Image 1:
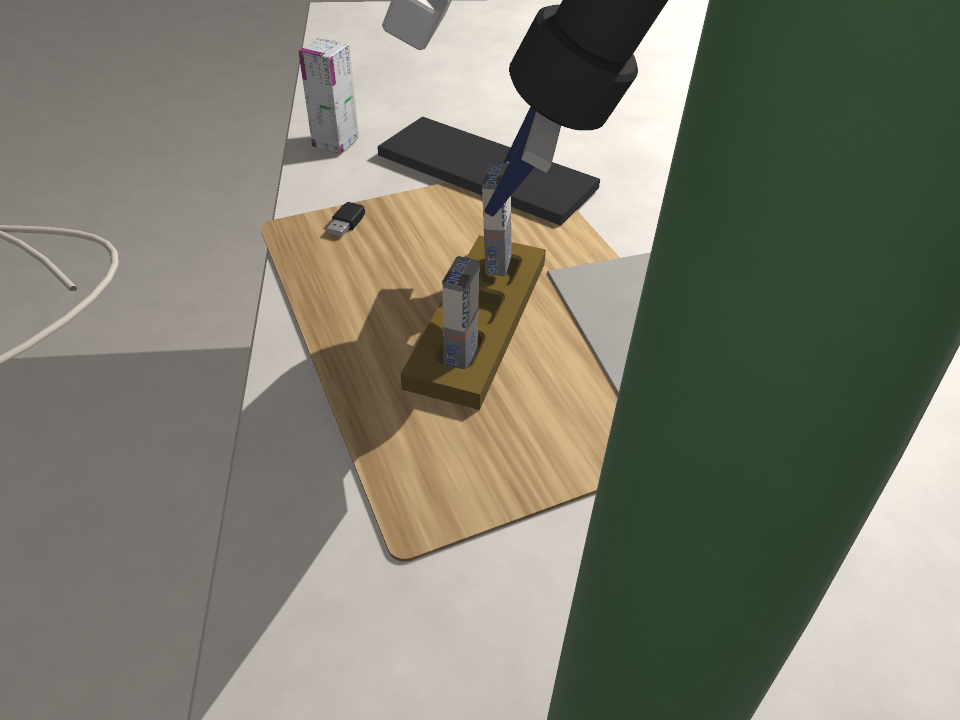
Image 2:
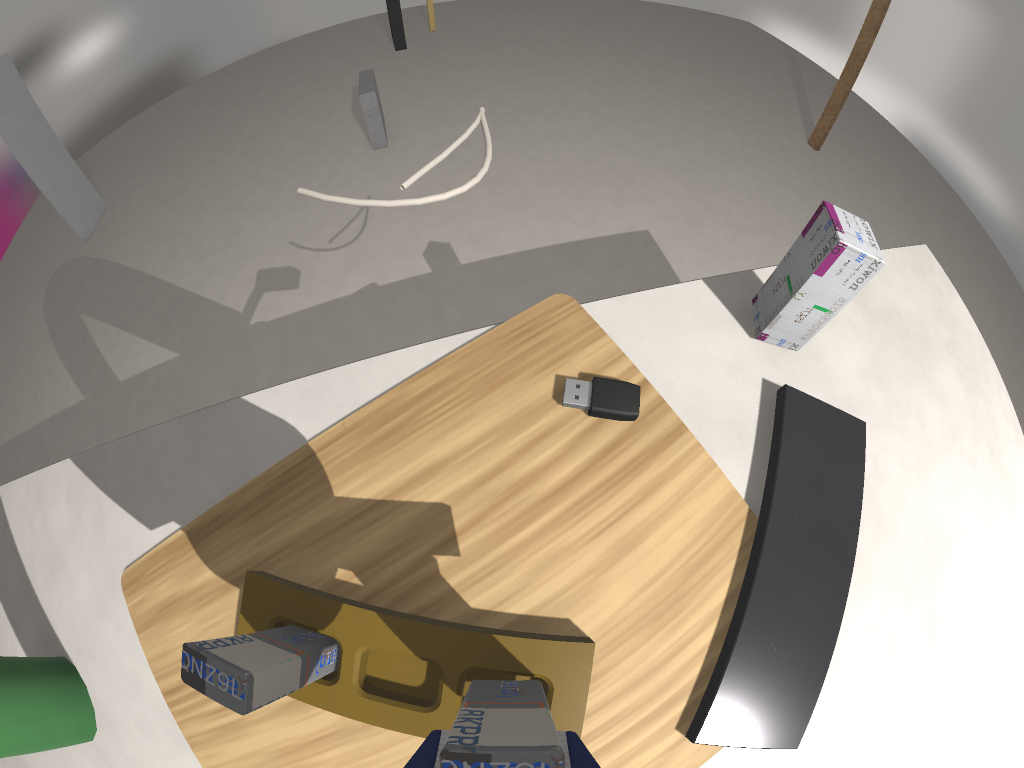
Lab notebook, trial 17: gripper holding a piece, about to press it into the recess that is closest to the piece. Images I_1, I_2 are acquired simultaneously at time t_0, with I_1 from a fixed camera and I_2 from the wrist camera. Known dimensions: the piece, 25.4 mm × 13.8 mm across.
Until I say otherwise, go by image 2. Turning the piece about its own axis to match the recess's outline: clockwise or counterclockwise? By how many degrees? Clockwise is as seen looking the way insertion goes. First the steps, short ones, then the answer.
Across its tip, its midline runs from (472, 696) to (540, 696)
Matched to the recess, that would run from (472, 692) to (539, 700)
So it's rolled about 7° counterclockwise
Final answer: 7 deg clockwise
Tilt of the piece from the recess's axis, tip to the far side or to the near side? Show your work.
Tip at (506, 696)
50 mm back along its center line: (503, 746)
If it were straight, that would be at (503, 755)
The difference has a component of 8.8 px to the near side
At about 3.17 px/mm, that's 8.8 / 3.17 = 2.8 mm
Its rear end leans asin(2.8 / 50) = 3° that way, so its tip points to the far side
Final answer: far side
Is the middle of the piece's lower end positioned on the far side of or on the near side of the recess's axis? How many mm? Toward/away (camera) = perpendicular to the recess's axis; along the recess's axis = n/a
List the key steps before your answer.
Image 2: tip at (506, 696), recess at (504, 699)
Image 1: tip at (498, 264), recess at (500, 268)
Let g be the gap along the axis, d the offset away from image 2's camera, and s the offset to the right in image 2
s ≈ 0.7 mm
In image 2 it looks -0.9 mm out along the axis: 0.34 g + 0.94 d - 0.01 s = -0.9
In image 1 it looks 2.5 mm out along the axis: 0.79 g - 0.12 d + 0.61 s = 2.5
Solving: g = 2.4 mm, d = -1.8 mm
Final answer: 1.8 mm to the near side
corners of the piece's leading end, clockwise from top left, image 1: (492, 252), (511, 254), (504, 276), (485, 274)
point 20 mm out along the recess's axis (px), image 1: (502, 244)
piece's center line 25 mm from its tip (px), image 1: (497, 233)
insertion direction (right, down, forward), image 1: [-0.02, 0.71, 0.70]
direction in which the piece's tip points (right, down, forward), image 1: [0.03, 0.72, 0.70]
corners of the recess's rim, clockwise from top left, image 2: (464, 669), (550, 679), (543, 725), (458, 715)
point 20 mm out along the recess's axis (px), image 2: (502, 717)
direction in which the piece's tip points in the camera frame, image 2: [0.00, 0.47, 0.88]
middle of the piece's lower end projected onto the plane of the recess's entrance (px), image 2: (506, 695)
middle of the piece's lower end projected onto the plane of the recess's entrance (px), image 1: (498, 267)
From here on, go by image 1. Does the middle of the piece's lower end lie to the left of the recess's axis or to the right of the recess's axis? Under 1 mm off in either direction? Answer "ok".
left
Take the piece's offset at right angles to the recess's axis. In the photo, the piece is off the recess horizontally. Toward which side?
The left side
